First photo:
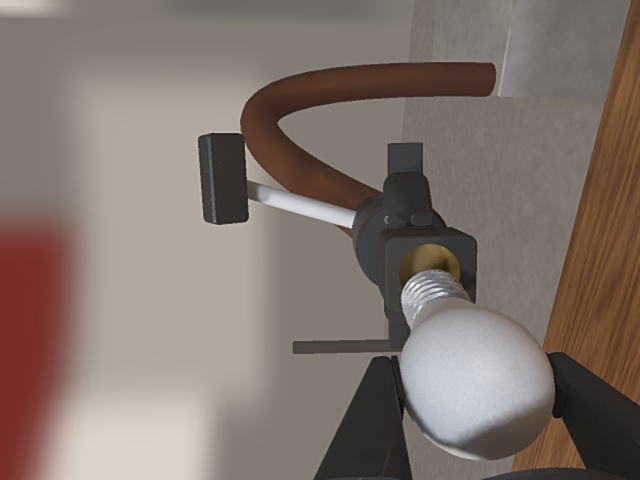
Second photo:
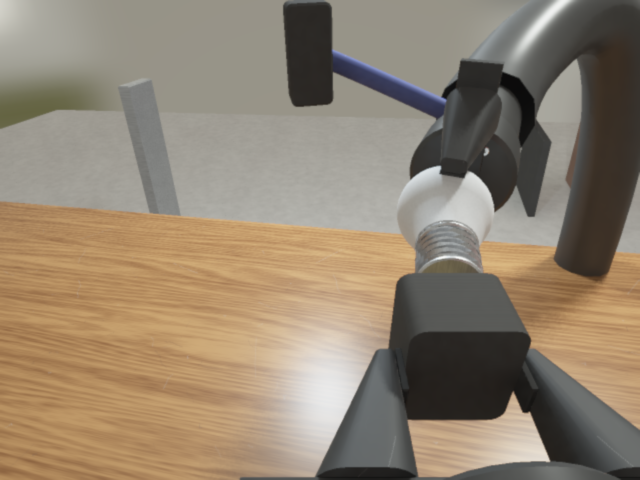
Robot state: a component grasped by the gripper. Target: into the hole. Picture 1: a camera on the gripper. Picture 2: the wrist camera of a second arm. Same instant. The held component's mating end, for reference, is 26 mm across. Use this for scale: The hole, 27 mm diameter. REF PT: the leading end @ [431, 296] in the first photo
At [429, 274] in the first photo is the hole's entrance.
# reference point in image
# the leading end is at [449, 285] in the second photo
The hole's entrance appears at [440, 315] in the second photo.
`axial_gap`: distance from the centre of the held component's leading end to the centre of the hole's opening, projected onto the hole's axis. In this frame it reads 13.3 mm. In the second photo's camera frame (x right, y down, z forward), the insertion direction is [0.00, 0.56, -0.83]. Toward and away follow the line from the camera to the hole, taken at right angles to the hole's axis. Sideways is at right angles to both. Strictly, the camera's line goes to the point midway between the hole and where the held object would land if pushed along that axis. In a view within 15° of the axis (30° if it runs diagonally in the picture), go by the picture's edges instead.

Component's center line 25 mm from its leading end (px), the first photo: [446, 327]
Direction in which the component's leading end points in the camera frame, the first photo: [0.01, -0.34, 0.94]
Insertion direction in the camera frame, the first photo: [0.00, -0.16, 0.99]
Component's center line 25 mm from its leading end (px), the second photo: [446, 247]
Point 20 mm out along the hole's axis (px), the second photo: [428, 279]
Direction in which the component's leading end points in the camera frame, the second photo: [-0.19, 0.55, -0.81]
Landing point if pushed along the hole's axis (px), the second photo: [458, 309]
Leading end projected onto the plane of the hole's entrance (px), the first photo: [423, 287]

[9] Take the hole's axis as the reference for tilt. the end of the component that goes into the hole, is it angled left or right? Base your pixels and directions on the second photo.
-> left

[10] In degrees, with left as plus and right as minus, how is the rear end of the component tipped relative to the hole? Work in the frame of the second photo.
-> -10°

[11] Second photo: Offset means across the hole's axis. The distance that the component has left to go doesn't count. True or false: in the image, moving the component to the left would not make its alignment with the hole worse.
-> True

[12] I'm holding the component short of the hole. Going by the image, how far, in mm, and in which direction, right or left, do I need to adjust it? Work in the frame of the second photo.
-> 7 mm, left
